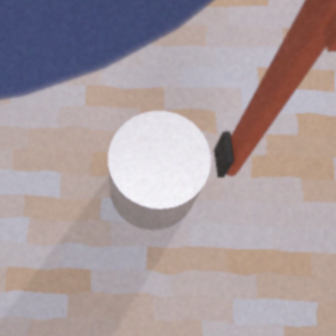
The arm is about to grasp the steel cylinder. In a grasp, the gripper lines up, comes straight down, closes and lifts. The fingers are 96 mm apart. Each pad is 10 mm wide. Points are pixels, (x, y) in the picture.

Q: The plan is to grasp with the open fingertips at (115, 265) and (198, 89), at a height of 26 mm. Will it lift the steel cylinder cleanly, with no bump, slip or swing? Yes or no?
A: Yes
